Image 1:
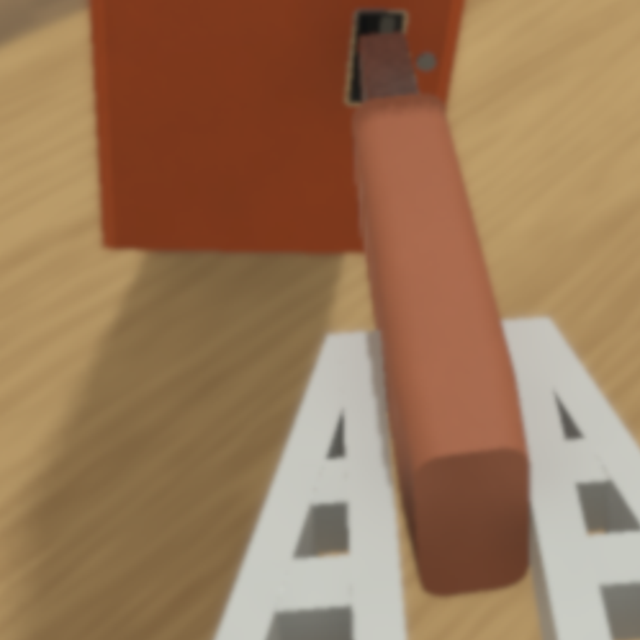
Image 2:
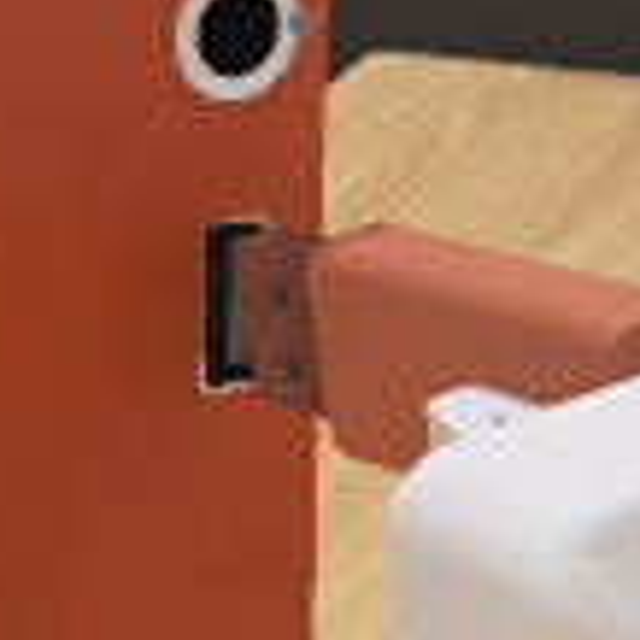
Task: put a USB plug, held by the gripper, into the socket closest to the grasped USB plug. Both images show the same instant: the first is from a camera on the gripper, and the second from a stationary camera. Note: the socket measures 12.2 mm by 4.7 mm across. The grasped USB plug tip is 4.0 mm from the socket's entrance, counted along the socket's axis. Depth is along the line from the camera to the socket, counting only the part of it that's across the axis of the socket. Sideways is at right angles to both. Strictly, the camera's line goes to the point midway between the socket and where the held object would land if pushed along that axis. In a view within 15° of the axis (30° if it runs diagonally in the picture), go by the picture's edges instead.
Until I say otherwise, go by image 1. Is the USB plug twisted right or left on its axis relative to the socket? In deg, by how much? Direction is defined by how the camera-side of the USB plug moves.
left, 8.0°

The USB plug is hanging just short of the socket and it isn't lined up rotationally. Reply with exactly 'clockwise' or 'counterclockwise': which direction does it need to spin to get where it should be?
clockwise

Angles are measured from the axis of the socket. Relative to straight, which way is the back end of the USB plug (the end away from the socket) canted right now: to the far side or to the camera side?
Camera side

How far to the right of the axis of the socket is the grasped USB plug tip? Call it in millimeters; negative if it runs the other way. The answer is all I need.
+1

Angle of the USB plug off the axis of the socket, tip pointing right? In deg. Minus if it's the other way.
-3.3

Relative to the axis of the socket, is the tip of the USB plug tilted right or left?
left

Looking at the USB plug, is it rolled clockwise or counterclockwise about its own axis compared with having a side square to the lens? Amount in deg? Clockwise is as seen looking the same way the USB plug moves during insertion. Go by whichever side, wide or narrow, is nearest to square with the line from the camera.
clockwise, 6.3°
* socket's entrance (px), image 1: (375, 59)
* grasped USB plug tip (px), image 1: (384, 83)
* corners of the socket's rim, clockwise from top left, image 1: (357, 10), (405, 12), (392, 104), (347, 103)
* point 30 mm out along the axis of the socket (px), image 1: (400, 307)
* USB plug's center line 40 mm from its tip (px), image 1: (454, 434)
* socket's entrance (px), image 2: (233, 303)
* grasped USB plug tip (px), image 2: (268, 311)
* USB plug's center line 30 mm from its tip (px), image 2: (514, 381)
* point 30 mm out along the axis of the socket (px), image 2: (459, 417)
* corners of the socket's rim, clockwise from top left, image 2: (206, 227), (262, 218), (259, 379), (203, 389)
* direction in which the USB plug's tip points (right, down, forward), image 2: [-0.63, -0.09, 0.77]
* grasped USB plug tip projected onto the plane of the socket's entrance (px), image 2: (240, 297)
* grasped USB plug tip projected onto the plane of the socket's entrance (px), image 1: (381, 56)
